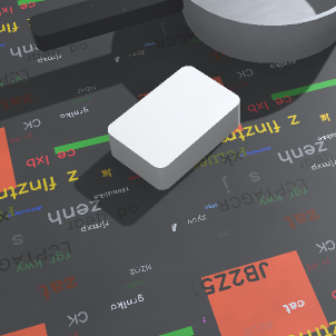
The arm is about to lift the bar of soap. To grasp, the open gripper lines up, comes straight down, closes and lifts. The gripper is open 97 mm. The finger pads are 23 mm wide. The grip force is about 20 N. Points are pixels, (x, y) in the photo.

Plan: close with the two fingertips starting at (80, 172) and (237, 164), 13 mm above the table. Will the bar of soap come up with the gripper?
No.
